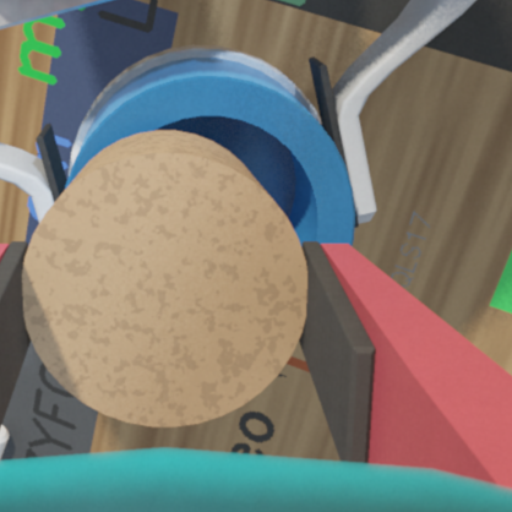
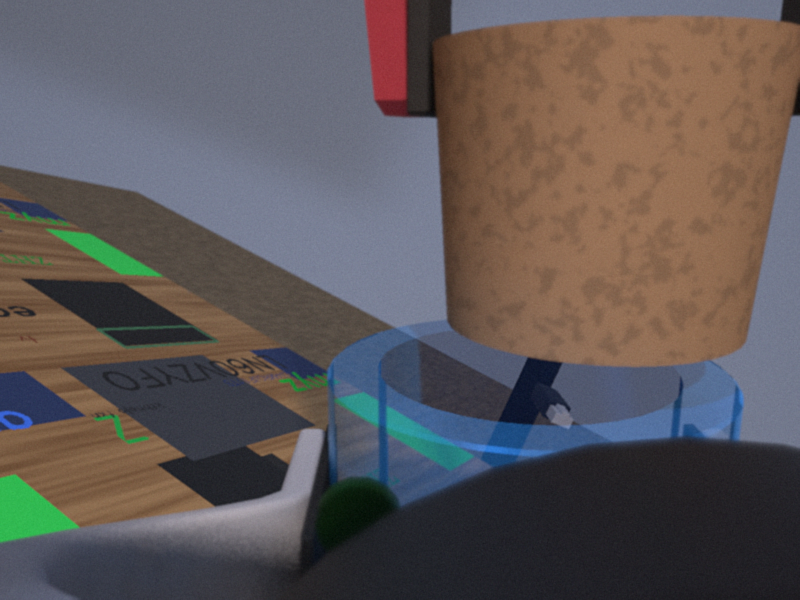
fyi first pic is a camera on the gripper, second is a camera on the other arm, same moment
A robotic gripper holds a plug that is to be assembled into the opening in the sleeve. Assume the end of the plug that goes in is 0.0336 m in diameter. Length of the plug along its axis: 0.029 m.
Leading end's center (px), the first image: [164, 235]
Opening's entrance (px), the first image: [208, 225]
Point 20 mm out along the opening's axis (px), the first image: [214, 261]
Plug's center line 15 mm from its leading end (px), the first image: [164, 263]
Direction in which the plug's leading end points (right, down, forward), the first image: [0.00, -0.30, 0.95]
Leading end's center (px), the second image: [589, 321]
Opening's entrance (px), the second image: [525, 366]
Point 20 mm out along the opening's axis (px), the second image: [533, 191]
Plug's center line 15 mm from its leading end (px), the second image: [598, 184]
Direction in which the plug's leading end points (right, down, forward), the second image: [0.00, 0.97, 0.24]
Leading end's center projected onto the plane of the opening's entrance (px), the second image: [585, 370]
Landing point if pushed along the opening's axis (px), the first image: [164, 226]
